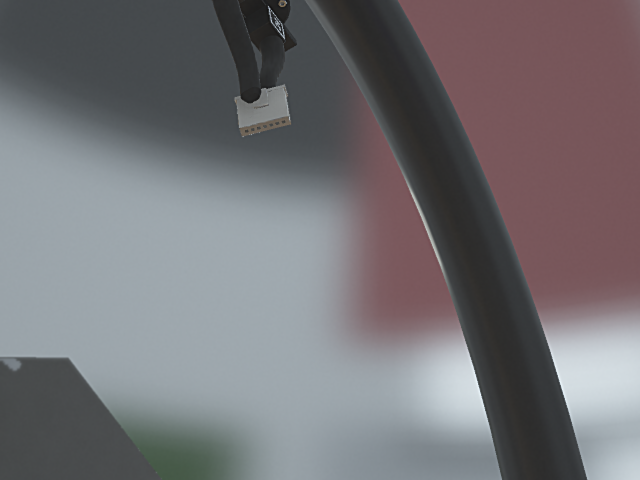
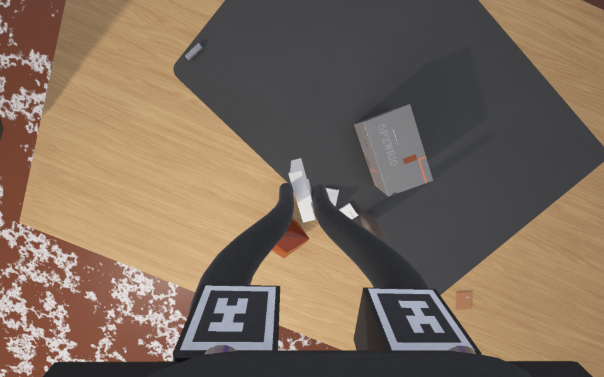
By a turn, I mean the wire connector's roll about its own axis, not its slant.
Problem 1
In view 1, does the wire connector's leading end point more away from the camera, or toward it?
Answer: Toward
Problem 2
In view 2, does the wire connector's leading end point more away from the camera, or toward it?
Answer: Away
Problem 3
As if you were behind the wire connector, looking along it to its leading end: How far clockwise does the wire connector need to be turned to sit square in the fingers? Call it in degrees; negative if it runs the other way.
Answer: 19
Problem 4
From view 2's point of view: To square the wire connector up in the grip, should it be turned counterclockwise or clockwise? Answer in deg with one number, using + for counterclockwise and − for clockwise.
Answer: -19
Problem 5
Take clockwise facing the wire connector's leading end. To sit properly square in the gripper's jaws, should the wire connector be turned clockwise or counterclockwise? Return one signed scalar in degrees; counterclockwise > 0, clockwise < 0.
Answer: 19
